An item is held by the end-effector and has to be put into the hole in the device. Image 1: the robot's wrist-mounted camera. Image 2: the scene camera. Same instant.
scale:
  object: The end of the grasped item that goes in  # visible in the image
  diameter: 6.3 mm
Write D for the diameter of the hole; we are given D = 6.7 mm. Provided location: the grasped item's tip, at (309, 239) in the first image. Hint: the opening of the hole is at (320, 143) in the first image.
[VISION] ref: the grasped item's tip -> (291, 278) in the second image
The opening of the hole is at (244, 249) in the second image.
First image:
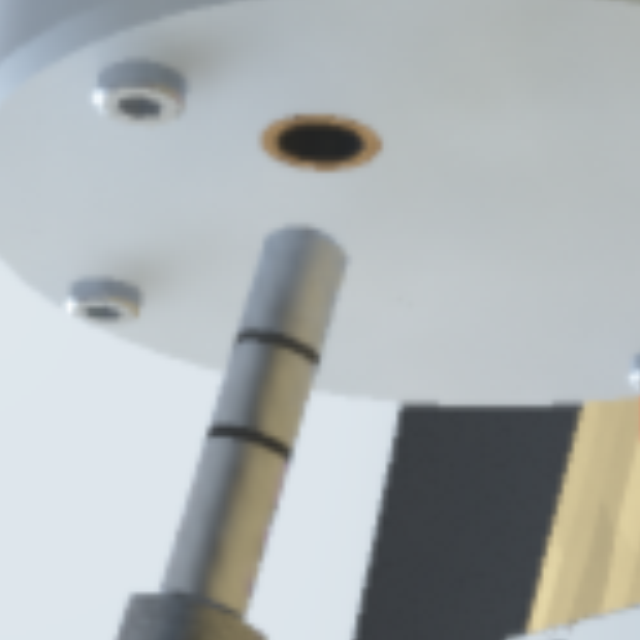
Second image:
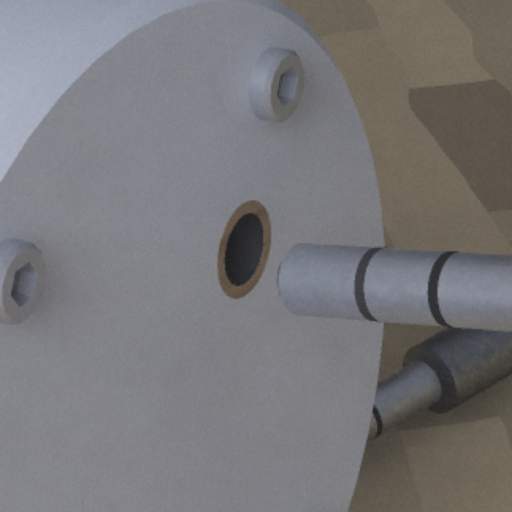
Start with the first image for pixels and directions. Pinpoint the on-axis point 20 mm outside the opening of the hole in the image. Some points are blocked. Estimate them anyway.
(301, 394)
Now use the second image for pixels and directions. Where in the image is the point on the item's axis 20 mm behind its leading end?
(483, 291)
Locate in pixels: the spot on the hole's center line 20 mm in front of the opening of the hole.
(439, 295)
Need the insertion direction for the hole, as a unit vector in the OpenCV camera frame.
[-0.84, -0.20, 0.50]
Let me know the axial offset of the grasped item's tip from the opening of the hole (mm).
6.7 mm
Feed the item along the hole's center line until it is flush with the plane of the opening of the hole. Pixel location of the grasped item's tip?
(228, 263)
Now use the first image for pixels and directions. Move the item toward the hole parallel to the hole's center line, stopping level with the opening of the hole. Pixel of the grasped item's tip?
(315, 159)
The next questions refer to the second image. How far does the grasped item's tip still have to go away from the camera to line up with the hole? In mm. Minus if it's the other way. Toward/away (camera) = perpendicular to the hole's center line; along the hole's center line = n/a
+2.2
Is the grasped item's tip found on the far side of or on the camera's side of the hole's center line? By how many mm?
camera's side, 2.2 mm
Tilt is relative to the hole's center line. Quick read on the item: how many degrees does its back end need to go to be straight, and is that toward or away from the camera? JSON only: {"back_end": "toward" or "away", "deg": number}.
{"back_end": "away", "deg": 8}
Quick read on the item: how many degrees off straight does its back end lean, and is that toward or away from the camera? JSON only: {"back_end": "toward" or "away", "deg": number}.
{"back_end": "toward", "deg": 8}
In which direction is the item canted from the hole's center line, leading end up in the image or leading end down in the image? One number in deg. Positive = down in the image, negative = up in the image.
+8
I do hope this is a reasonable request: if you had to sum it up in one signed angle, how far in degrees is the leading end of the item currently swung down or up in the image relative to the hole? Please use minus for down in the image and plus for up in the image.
-8°
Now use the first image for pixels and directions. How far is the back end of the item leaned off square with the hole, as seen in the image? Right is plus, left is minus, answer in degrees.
-11°
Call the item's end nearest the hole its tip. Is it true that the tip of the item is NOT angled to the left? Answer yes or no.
yes
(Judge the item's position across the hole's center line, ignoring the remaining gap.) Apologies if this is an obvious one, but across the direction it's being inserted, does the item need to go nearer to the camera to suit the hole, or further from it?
nearer
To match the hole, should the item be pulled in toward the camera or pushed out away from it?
Pulled in
